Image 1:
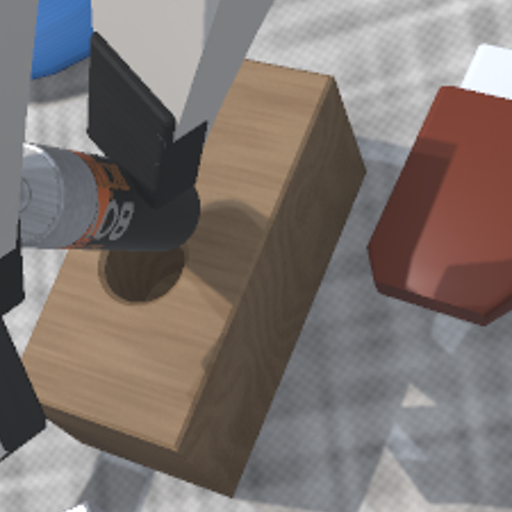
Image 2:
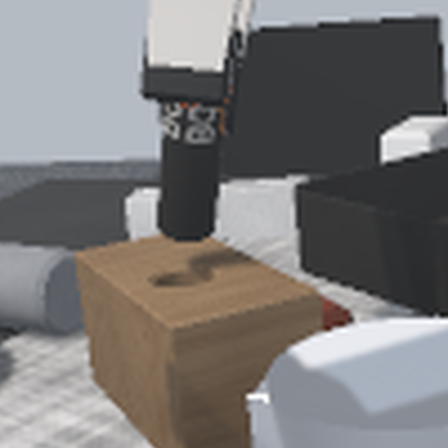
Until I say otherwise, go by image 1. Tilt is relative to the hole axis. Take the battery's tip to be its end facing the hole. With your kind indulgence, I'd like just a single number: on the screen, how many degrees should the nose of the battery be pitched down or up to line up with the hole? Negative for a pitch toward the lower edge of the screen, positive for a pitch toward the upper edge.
-21°
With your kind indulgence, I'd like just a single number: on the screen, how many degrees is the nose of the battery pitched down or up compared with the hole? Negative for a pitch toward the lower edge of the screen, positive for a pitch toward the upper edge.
+21°
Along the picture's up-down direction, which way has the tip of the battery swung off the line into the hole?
Upward
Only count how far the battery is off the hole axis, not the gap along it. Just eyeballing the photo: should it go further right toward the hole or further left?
It should go further left.
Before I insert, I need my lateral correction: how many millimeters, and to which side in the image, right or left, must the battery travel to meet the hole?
6.9 mm, left
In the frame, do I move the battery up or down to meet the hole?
down
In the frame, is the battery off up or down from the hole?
up
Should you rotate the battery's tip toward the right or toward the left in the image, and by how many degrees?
Toward the left, 7°
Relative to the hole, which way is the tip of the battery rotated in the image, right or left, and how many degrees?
Right, 7 degrees
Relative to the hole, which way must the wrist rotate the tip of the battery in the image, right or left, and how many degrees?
Left, 7 degrees
